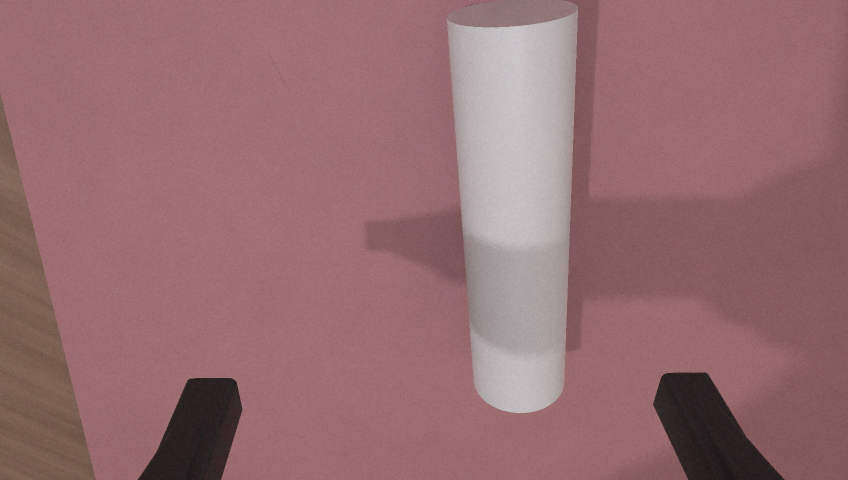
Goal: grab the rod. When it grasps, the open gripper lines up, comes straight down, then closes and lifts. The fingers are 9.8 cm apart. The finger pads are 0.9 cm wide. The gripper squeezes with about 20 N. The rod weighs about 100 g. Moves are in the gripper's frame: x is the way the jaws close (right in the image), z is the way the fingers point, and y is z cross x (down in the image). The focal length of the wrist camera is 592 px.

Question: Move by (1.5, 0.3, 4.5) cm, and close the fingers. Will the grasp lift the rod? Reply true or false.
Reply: false

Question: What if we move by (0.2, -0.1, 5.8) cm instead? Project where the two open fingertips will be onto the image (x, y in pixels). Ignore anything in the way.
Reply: (289, 254) and (597, 253)

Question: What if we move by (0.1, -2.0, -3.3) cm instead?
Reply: (177, 456) and (755, 447)
